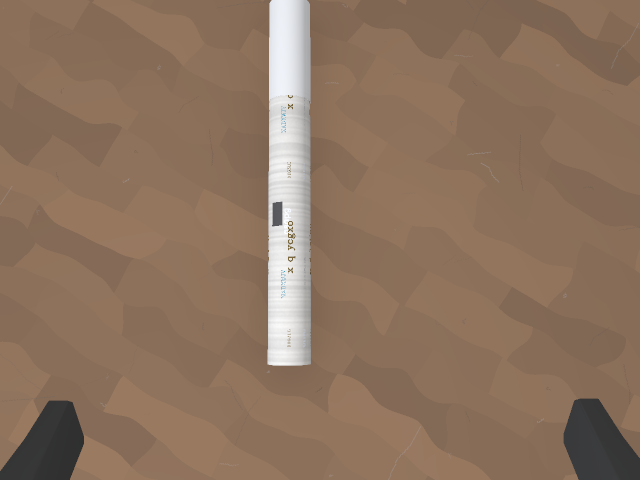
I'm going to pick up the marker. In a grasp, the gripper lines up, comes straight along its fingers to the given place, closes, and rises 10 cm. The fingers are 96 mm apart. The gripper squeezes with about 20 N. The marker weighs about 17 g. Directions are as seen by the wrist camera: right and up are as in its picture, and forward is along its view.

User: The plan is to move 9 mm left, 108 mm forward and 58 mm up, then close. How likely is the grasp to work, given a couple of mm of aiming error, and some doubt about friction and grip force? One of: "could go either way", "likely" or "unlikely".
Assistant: likely

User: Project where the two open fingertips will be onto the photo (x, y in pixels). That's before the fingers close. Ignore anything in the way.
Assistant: [169, 180] and [425, 179]

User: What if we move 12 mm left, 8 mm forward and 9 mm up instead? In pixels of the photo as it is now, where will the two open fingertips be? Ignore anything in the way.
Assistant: [36, 363] and [494, 361]

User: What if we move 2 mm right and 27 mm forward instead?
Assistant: [130, 386] and [528, 384]

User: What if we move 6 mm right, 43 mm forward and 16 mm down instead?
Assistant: [166, 432] and [524, 431]

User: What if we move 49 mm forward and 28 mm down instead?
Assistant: [149, 468] and [495, 467]

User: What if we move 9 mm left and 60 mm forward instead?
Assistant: [131, 359] and [455, 357]

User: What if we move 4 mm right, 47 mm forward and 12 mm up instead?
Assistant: [161, 326] and [511, 324]
